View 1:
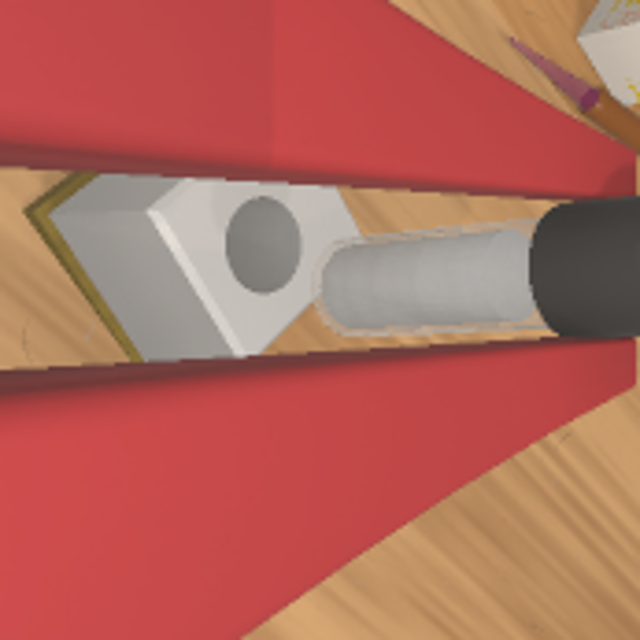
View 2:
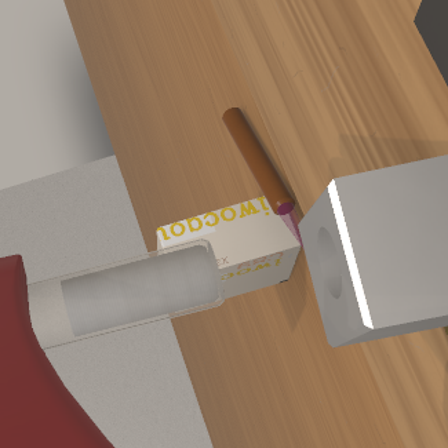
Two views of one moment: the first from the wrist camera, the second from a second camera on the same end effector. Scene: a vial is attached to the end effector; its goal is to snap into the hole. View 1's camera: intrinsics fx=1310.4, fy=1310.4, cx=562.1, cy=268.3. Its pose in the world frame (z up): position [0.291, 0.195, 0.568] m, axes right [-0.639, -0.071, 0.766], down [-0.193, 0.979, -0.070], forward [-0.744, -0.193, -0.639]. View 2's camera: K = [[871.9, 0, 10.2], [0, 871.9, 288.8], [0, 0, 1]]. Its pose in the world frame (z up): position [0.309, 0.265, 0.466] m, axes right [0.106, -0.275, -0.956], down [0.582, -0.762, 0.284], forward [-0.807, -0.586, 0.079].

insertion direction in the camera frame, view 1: [-0.80, 0.00, 0.60]
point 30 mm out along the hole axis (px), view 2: (166, 295)
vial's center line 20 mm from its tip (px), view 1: (465, 278)
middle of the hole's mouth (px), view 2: (329, 262)
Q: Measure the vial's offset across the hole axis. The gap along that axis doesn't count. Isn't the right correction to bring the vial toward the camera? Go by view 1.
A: No
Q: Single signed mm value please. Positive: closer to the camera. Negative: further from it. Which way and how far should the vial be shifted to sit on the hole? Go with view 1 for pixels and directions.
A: -5
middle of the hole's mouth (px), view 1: (264, 245)
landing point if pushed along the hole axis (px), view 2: (336, 246)
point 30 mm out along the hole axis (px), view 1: (424, 242)
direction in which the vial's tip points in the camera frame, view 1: [-0.80, 0.06, 0.60]
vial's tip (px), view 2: (215, 270)
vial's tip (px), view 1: (344, 288)
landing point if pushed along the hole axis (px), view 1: (234, 286)
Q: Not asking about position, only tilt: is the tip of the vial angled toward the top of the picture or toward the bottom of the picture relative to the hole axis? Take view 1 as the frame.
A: down
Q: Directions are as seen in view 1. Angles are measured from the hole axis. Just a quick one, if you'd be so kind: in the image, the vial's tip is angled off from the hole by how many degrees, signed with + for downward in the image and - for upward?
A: +4°
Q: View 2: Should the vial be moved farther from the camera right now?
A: Yes
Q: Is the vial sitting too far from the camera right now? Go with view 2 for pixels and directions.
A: No
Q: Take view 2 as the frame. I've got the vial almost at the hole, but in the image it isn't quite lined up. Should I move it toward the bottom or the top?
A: bottom
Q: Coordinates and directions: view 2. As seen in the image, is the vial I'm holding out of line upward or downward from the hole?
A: upward
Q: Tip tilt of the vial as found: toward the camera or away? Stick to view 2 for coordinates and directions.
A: As found, the tip is tilted 2° toward the camera.
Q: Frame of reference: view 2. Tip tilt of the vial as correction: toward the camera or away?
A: As correction, the tip should be tilted 2° away from the camera.
